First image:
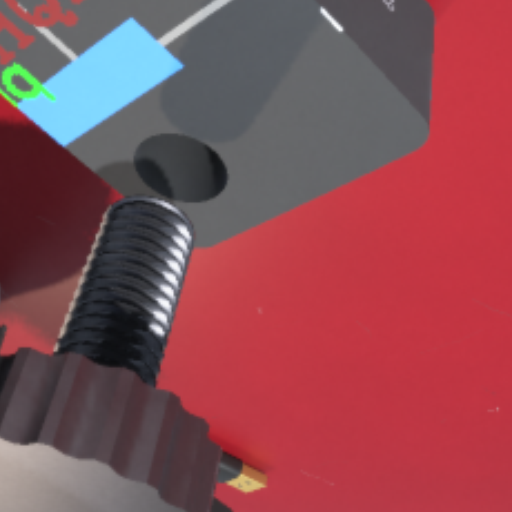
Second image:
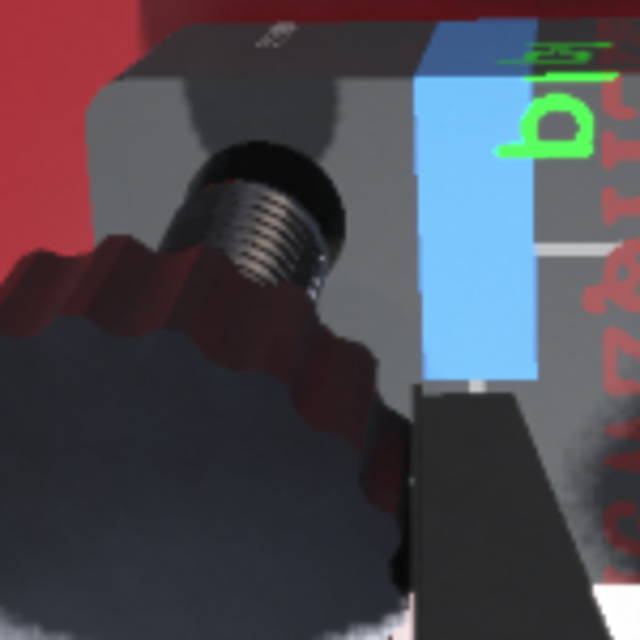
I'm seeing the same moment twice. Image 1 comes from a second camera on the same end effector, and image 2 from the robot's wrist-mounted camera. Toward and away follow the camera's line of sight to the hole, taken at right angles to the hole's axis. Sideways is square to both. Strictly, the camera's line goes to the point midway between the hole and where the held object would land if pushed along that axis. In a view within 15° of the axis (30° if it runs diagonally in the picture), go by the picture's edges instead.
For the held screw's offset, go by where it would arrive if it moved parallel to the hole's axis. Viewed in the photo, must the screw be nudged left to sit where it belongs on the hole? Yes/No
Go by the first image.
No
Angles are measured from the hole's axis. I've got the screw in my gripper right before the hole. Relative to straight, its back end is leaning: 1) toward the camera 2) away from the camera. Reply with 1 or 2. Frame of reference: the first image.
1
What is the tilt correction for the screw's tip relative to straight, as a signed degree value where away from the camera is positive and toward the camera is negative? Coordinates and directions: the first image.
-5°
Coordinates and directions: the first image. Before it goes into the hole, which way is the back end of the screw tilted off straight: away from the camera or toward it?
The back end is tilted 5° toward the camera.
